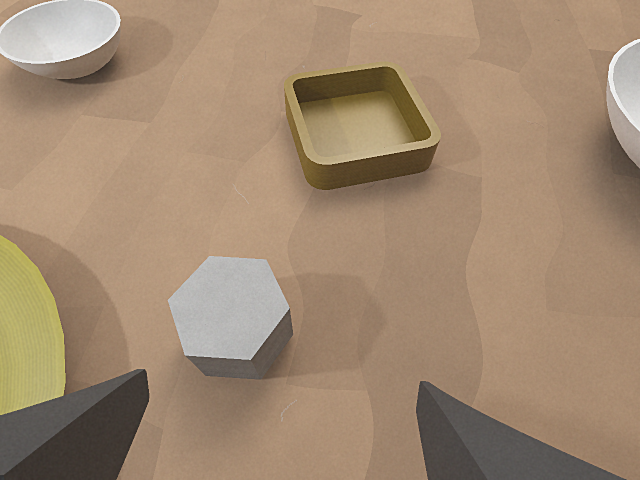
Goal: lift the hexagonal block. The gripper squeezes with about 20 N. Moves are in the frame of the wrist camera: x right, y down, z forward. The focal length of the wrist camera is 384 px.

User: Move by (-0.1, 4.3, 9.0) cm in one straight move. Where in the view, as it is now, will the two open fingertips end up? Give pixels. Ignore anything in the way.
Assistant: (221, 401) and (371, 407)

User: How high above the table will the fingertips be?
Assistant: -0.8 cm

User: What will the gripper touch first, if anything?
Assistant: The table
